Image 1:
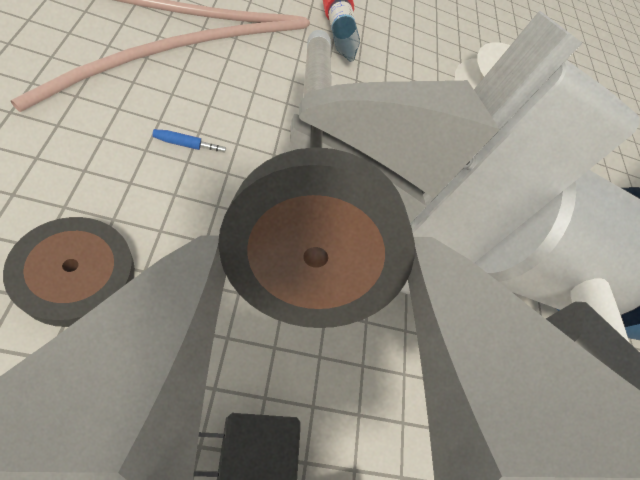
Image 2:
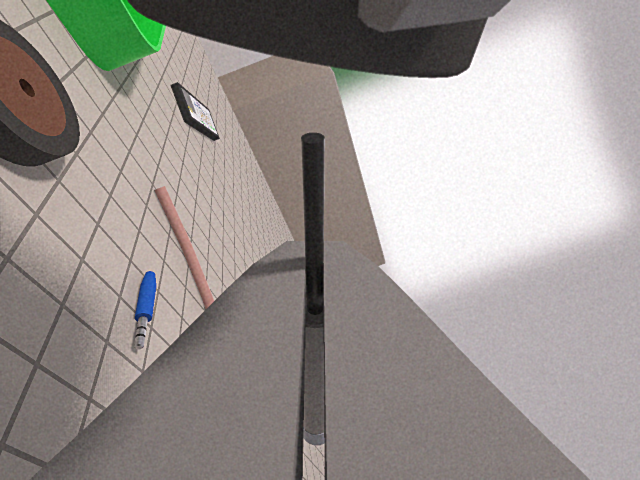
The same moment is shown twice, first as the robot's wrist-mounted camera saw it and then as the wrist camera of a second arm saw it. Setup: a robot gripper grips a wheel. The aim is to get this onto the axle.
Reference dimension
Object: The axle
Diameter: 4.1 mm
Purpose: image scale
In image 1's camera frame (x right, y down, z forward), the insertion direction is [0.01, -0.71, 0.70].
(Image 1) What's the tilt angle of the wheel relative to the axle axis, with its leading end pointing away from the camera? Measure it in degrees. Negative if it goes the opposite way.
12.7
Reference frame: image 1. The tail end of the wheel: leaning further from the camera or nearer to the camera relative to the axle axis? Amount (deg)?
12.7° nearer
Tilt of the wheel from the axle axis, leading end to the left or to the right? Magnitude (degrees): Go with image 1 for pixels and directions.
2.2° right
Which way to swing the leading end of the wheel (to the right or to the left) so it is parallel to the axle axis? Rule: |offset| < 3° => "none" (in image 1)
none
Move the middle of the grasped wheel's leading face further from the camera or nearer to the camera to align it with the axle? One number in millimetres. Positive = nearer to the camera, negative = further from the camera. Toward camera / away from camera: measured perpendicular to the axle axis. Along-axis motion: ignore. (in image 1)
1.4
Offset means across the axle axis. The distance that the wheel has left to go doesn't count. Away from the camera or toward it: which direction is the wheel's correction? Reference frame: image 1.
Toward the camera.
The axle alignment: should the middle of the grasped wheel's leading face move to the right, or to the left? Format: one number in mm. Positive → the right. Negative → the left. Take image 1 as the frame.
-1.2
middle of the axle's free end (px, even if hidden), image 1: (314, 187)
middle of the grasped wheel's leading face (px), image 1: (318, 232)
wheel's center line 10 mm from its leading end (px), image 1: (316, 253)
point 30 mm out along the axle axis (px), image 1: (312, 267)
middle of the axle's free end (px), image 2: (312, 137)
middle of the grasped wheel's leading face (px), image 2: (306, 34)
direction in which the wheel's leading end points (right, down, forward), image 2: [-0.18, 0.82, 0.55]
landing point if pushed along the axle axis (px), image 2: (308, 142)
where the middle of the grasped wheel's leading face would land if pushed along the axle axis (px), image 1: (318, 191)
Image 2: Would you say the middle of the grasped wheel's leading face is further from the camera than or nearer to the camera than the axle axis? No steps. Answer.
nearer
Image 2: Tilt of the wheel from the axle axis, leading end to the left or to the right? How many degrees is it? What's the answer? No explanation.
10.5° left
